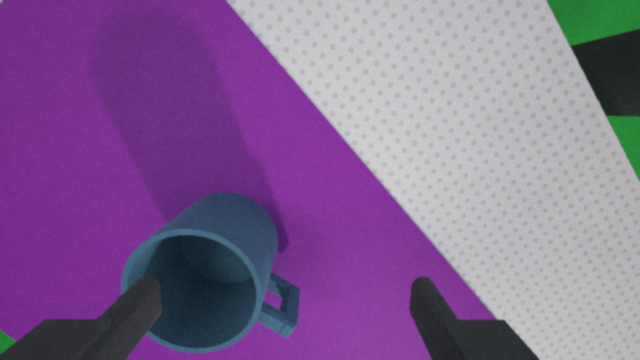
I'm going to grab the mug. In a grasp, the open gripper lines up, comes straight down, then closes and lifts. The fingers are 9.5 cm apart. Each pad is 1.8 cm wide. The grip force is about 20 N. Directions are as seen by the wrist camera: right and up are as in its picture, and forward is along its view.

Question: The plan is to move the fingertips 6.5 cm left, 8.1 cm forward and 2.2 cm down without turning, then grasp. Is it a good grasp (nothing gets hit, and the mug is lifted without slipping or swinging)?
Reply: Yes.

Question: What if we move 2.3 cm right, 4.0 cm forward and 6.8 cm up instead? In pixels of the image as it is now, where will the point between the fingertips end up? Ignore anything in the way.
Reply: (340, 133)

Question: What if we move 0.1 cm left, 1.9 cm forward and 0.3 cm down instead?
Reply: (288, 286)

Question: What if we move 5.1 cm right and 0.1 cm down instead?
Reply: (419, 298)

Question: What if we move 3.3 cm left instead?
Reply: (199, 296)

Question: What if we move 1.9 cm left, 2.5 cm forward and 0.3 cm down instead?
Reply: (250, 282)

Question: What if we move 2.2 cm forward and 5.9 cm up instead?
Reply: (292, 148)
